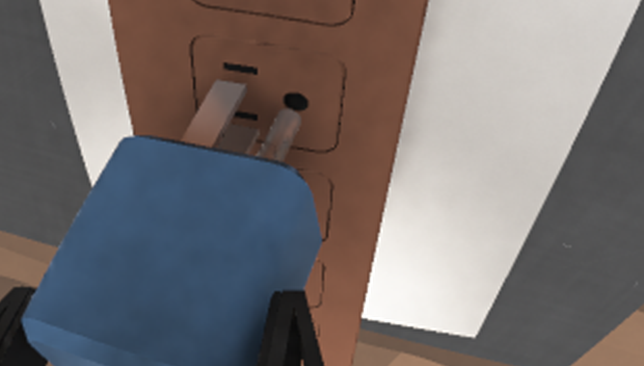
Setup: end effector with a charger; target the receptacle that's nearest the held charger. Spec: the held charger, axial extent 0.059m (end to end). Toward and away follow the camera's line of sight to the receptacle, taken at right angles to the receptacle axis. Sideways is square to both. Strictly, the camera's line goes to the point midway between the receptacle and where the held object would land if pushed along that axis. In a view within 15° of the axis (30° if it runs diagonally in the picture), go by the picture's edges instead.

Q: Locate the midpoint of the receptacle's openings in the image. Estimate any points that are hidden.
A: (266, 96)
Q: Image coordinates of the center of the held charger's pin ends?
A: (262, 110)
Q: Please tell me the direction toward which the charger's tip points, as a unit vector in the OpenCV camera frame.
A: [0.27, -0.83, 0.49]
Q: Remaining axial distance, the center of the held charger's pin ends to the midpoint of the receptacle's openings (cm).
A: 0.27 cm
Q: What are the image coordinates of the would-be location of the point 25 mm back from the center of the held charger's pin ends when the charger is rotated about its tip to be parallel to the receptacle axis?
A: (227, 213)
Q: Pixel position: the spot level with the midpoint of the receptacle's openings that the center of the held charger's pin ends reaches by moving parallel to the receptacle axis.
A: (266, 100)
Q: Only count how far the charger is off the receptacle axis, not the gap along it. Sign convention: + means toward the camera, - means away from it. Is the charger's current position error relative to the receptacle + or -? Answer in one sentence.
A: The error is -.
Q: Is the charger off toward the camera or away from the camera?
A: away from the camera
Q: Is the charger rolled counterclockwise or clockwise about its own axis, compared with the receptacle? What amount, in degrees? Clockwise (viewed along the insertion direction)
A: 8.8 degrees counterclockwise
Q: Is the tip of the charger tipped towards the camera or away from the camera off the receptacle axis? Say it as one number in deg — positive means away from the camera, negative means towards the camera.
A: -6.5
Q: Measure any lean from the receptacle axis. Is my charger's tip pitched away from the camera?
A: No.
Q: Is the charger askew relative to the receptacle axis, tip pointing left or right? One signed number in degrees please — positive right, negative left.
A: +6.5
